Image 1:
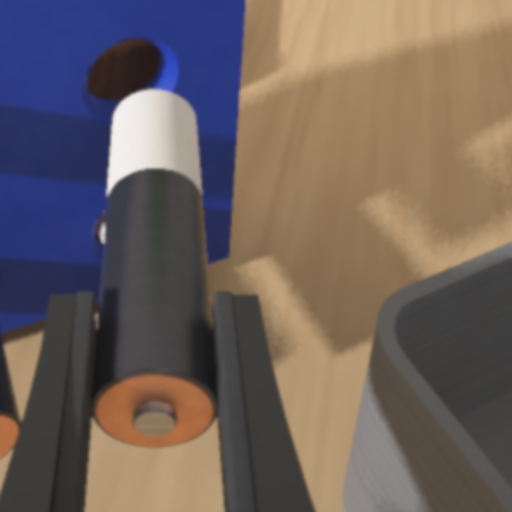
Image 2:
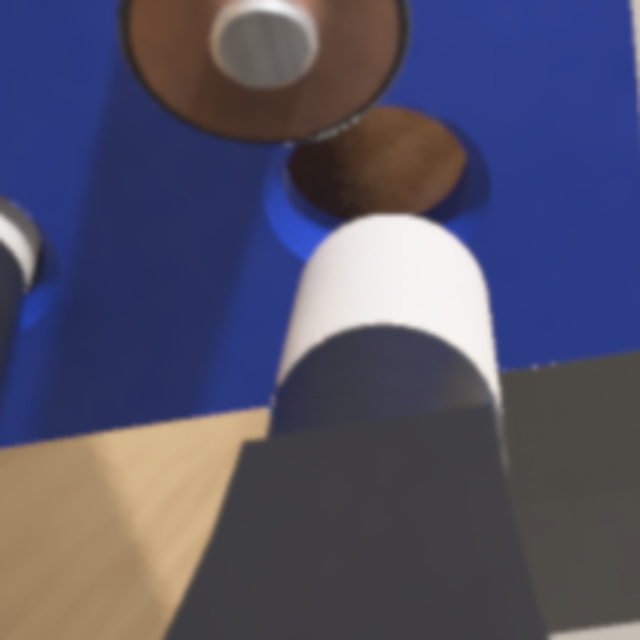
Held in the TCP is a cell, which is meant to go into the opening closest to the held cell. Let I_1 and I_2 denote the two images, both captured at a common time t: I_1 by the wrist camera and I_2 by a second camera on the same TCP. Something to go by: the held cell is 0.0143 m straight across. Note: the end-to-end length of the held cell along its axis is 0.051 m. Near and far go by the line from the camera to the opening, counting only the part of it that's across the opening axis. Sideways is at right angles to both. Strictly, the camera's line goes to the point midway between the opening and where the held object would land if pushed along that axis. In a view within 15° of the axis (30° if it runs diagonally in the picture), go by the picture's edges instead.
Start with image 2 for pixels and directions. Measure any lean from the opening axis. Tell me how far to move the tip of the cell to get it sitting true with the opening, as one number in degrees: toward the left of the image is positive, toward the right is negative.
3°
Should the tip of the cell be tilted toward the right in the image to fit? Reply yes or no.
no
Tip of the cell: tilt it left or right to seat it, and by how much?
Left by 3°
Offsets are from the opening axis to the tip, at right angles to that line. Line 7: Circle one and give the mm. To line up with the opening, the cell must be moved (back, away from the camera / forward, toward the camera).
Back, away from the camera, 0.7 mm
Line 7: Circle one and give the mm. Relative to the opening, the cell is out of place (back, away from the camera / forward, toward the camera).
Forward, toward the camera, 0.7 mm
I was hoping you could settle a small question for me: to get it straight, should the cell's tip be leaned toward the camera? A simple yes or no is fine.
Yes
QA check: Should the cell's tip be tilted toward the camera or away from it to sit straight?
The tip should be tilted 21° toward the camera.
